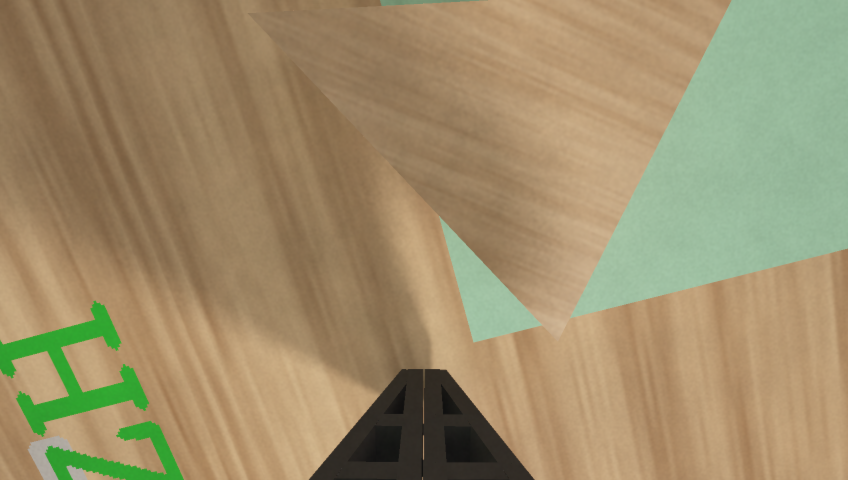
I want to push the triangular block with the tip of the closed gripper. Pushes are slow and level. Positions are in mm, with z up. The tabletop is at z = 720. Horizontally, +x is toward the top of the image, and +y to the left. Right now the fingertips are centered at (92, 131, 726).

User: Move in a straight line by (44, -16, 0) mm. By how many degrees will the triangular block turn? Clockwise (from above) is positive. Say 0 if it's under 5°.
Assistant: -42

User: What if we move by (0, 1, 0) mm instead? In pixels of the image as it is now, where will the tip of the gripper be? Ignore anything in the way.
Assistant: (420, 399)

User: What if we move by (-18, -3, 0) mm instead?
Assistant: (437, 479)

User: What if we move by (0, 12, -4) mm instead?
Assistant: (366, 388)
